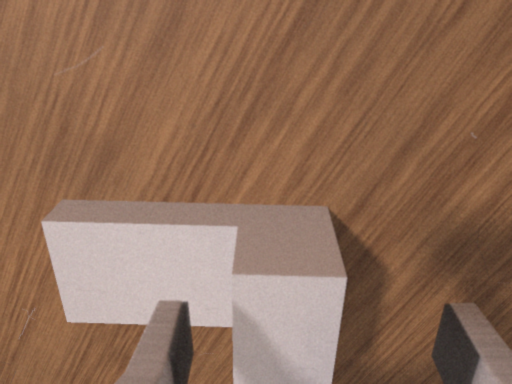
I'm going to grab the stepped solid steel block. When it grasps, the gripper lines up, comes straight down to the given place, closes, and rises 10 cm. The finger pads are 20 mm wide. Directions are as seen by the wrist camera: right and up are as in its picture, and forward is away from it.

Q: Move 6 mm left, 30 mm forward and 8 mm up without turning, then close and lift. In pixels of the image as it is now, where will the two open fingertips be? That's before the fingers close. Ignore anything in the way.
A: (188, 275) and (382, 277)

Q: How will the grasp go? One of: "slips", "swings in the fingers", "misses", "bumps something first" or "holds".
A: holds

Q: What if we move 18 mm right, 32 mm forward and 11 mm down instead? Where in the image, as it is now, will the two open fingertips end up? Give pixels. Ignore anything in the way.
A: (255, 328) and (448, 330)

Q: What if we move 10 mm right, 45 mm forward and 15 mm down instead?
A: (235, 326) and (411, 328)

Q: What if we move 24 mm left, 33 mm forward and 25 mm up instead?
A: (138, 230) and (328, 230)

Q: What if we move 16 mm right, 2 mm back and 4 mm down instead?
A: (247, 342) and (497, 345)
